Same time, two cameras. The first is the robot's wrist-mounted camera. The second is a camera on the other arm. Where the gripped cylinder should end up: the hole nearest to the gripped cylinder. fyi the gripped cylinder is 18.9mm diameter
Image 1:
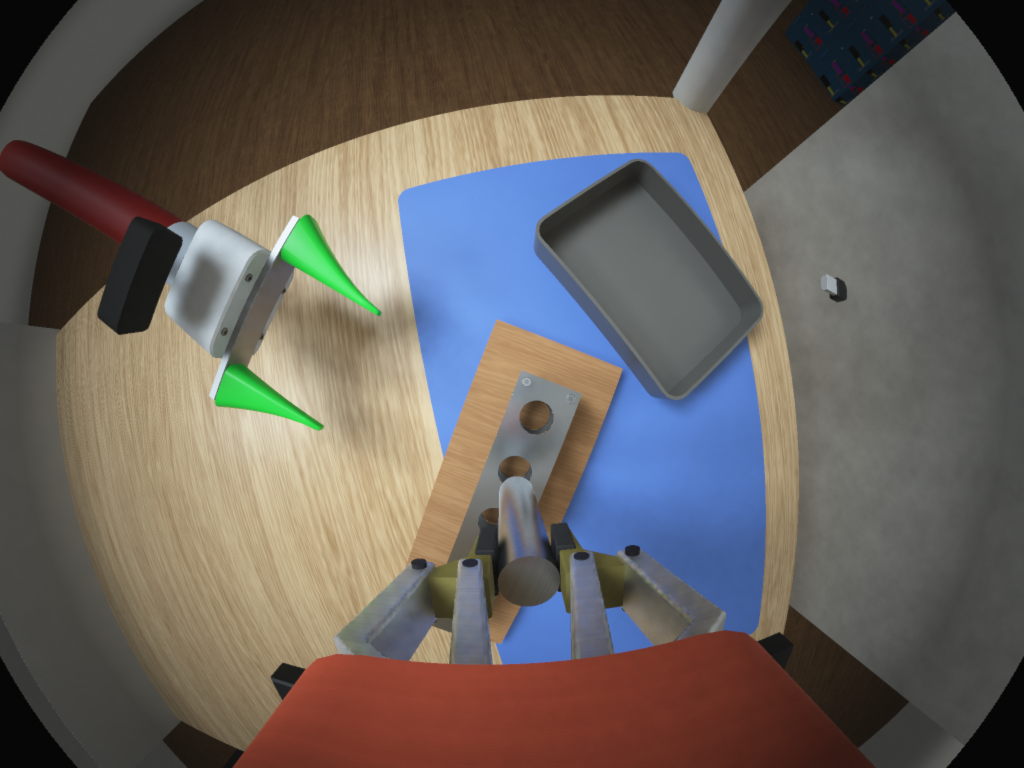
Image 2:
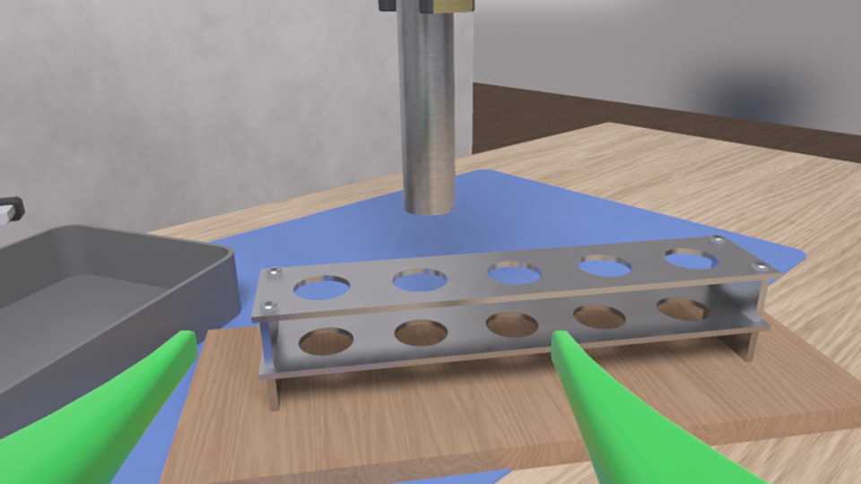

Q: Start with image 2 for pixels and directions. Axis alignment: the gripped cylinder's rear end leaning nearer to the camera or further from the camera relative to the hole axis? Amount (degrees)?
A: Further, 2 degrees
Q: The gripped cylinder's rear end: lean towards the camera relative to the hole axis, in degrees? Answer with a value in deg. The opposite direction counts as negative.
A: -2
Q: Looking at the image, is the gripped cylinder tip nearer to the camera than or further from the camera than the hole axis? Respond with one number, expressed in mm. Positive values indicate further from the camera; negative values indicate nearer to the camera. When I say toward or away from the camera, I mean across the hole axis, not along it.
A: 3.2
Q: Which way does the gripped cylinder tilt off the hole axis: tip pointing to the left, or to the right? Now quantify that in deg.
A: Right, 1 degree
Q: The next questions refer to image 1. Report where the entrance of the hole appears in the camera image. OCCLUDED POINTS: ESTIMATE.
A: (514,472)
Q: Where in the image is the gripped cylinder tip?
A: (516,492)
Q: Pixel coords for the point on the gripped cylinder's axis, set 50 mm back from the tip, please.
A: (521,528)
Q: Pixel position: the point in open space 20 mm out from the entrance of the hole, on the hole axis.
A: (514,480)
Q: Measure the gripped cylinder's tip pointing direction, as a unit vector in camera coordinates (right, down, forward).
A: [-0.03, -0.01, 1.00]
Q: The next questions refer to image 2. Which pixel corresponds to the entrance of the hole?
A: (420,279)
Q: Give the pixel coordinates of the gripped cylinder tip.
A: (429,207)
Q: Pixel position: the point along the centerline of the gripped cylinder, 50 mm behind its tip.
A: (426,65)
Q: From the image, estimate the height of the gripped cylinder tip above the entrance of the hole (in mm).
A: 27.3 mm
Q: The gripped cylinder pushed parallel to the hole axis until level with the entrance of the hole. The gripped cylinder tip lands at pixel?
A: (430,275)
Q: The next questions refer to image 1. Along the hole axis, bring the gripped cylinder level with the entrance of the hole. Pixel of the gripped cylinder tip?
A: (516,480)
